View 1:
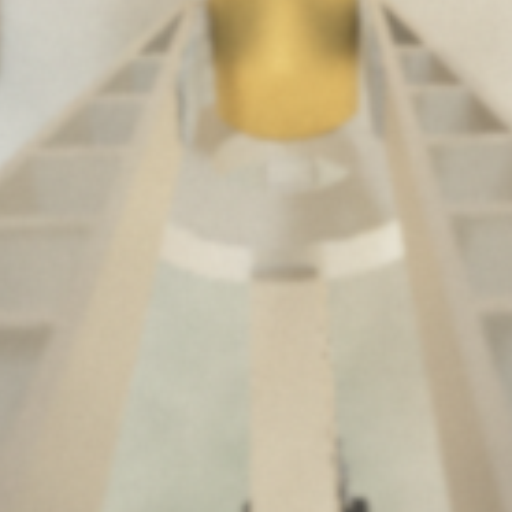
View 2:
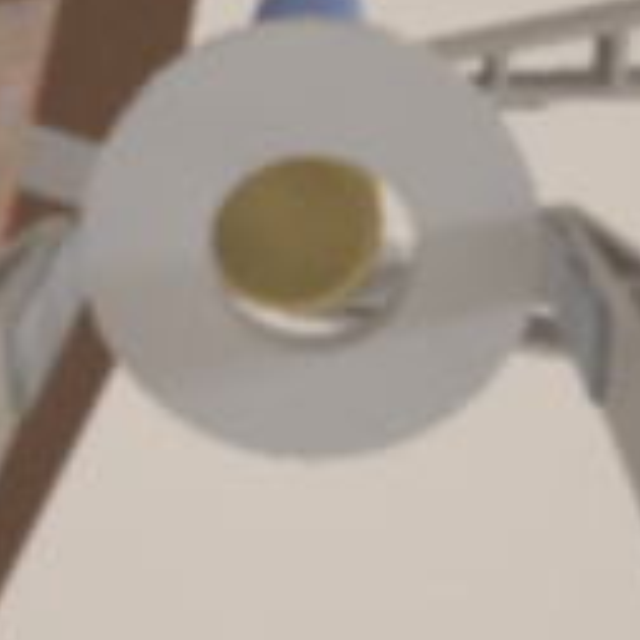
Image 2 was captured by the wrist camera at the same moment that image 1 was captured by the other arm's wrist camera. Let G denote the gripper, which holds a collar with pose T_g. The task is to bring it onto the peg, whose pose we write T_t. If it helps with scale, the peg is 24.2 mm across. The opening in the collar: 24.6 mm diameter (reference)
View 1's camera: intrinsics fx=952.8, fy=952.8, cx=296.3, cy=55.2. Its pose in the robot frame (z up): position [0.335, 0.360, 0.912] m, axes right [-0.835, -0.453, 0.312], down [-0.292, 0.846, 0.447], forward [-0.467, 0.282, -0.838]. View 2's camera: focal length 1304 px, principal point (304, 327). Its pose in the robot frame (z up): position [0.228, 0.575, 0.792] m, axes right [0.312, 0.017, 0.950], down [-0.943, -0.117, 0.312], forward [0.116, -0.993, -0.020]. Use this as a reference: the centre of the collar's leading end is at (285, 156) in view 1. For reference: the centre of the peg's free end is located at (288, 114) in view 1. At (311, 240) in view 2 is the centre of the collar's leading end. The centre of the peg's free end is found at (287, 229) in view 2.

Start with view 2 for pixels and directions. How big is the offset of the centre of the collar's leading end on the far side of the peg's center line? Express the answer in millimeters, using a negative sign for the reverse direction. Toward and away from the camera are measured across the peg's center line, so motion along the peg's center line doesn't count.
-0.9

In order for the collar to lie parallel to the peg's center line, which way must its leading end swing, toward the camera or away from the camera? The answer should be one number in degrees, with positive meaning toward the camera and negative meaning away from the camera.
0

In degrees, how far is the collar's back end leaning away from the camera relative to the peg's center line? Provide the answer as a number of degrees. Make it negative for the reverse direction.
0
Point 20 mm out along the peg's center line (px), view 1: (292, 218)
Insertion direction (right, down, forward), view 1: [-0.03, -0.93, -0.37]
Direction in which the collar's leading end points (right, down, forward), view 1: [-0.04, -0.93, -0.37]
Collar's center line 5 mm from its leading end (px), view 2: (311, 253)
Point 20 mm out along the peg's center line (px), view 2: (281, 284)
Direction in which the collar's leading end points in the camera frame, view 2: [0.02, -0.38, 0.92]
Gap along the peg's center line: 6.2 mm
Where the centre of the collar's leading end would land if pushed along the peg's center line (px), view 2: (312, 224)
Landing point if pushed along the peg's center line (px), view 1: (284, 123)

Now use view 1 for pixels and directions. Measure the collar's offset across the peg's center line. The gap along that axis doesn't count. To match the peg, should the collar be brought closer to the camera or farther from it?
Farther

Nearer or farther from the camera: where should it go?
farther
